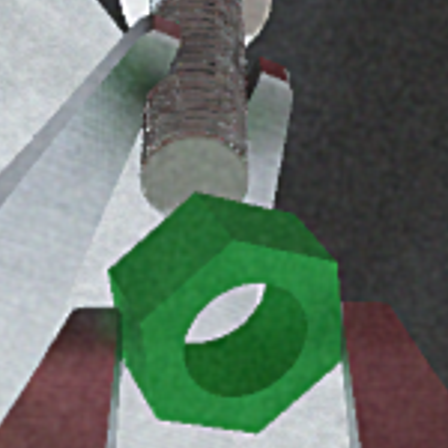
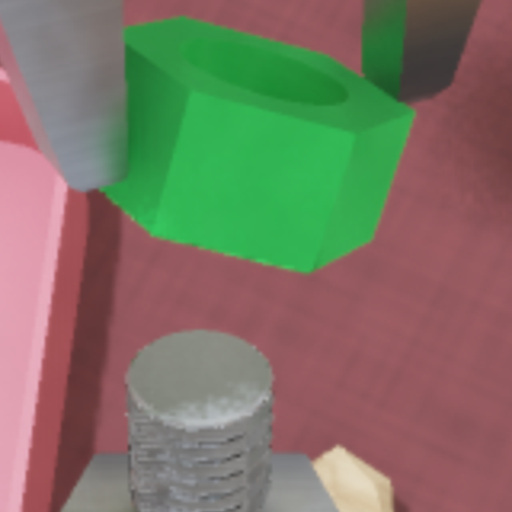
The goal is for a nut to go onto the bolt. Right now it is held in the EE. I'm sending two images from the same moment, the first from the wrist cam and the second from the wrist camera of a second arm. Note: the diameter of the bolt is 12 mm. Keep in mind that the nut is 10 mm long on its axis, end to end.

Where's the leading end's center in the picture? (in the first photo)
(207, 288)

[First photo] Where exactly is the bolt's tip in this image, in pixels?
(194, 181)

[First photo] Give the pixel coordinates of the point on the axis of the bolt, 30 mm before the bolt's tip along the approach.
(193, 372)

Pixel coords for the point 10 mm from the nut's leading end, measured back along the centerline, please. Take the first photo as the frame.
(245, 340)

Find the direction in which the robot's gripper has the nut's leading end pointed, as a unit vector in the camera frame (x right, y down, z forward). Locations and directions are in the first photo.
[-0.35, -0.50, 0.79]

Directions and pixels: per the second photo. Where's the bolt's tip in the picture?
(199, 373)

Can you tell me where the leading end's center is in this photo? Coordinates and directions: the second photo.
(224, 207)

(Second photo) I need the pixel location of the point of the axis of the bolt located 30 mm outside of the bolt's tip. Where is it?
(199, 29)

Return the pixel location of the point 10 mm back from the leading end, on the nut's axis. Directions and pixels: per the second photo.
(263, 74)

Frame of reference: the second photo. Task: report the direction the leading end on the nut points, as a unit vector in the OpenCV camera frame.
[-0.26, 0.85, 0.45]

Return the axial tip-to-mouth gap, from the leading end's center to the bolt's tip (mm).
16.2 mm

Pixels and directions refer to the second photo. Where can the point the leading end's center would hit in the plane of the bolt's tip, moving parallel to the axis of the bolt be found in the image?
(222, 378)

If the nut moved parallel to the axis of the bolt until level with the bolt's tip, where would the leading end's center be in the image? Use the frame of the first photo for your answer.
(207, 191)

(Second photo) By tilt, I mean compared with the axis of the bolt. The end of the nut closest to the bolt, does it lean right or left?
It leans left.

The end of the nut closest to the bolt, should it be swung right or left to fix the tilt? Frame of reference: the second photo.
It should be swung right.

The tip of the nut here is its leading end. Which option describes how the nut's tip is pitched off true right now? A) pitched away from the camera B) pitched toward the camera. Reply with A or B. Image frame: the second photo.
B

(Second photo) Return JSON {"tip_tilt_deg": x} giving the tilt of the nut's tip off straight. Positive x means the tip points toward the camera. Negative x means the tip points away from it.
{"tip_tilt_deg": 15}
